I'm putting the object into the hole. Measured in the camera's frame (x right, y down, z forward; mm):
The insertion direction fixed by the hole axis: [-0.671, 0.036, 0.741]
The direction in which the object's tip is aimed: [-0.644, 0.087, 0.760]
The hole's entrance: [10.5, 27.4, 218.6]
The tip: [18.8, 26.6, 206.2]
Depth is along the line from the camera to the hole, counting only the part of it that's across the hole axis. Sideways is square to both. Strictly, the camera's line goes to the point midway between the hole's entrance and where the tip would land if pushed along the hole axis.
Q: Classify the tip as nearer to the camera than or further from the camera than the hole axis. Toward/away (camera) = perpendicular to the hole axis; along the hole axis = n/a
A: nearer
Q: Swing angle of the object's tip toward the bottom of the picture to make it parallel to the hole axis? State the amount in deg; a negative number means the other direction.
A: -3
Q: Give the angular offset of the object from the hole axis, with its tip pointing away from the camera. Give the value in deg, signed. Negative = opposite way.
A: 2
